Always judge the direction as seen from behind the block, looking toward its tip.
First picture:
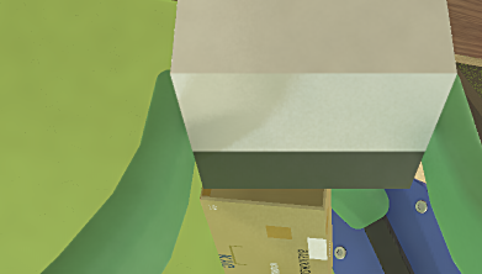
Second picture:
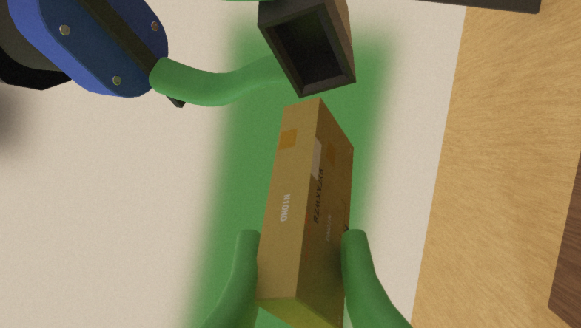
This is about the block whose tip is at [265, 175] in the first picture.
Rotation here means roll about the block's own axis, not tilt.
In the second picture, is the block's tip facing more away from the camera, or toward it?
away
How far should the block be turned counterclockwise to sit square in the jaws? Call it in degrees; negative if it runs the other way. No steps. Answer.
-29
